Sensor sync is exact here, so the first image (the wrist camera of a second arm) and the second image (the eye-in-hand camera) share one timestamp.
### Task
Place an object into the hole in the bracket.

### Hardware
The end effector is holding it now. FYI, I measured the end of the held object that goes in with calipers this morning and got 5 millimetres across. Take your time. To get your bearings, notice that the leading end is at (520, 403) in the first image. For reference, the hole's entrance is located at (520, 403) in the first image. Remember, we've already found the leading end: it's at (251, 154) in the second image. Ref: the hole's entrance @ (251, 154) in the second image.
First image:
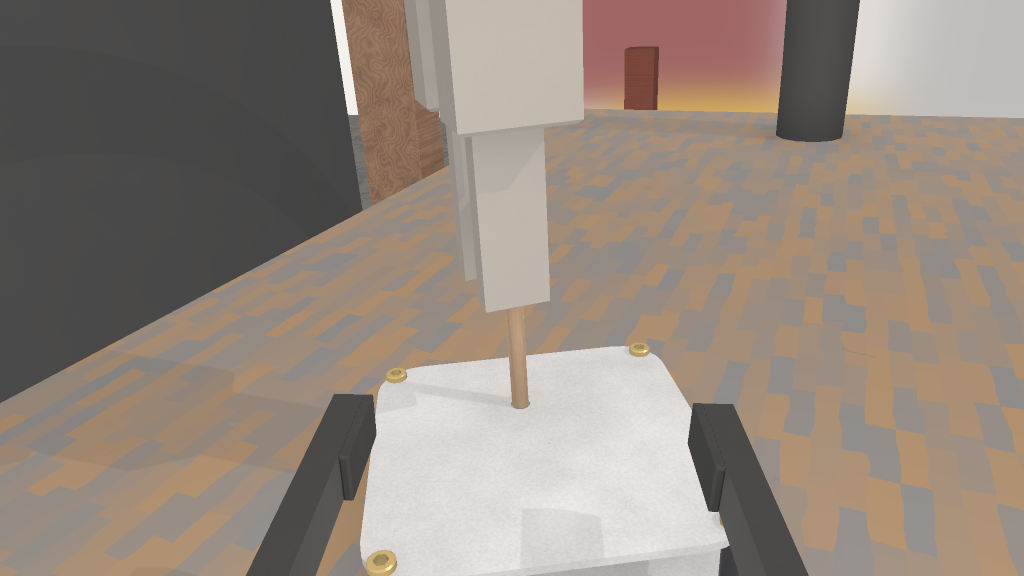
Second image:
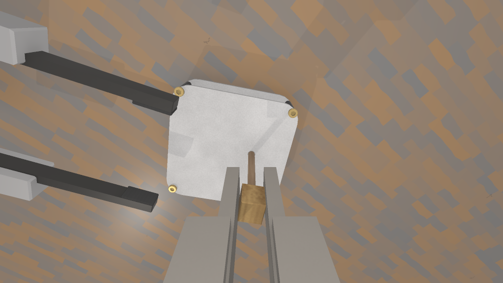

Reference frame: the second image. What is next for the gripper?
It's lined up and straight, so slide it straight in.
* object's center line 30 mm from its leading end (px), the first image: (514, 312)
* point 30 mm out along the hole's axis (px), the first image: (514, 313)
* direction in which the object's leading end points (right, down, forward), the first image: [0.06, 0.91, 0.41]
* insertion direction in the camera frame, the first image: [0.06, 0.91, 0.41]
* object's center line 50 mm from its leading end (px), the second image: (251, 194)
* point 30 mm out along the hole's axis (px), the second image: (251, 175)
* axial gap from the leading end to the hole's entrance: 0.2 mm
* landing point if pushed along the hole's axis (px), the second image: (251, 154)
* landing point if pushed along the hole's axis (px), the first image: (520, 403)
